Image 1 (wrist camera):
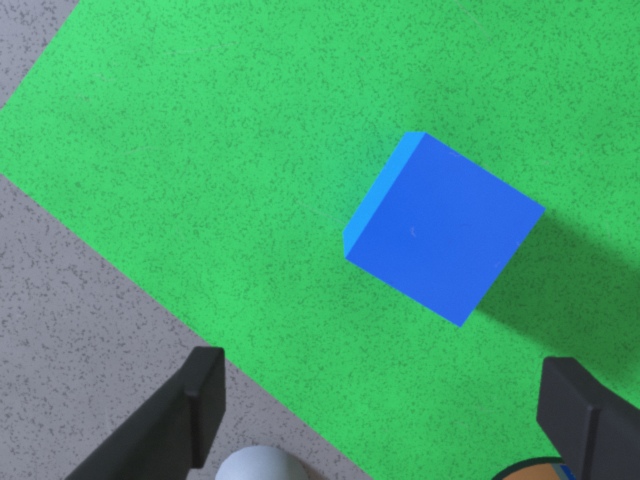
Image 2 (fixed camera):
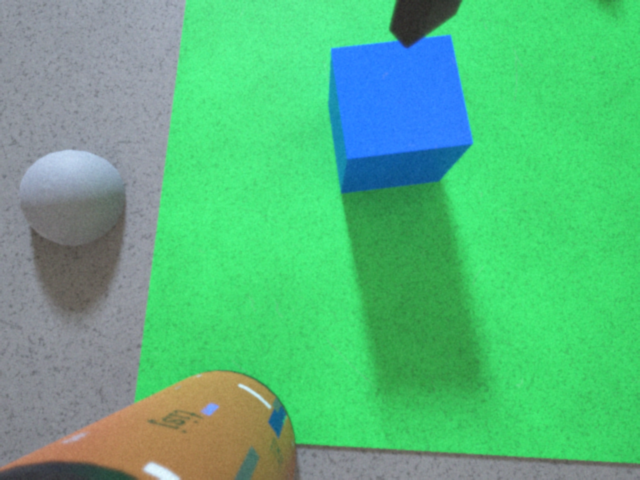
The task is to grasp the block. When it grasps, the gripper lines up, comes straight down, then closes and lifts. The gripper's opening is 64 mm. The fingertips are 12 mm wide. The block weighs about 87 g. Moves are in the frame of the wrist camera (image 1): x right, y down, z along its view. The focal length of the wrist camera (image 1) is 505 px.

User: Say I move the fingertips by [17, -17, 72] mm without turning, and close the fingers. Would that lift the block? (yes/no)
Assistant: no

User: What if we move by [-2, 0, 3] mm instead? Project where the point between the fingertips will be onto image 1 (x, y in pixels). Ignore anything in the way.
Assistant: [368, 379]
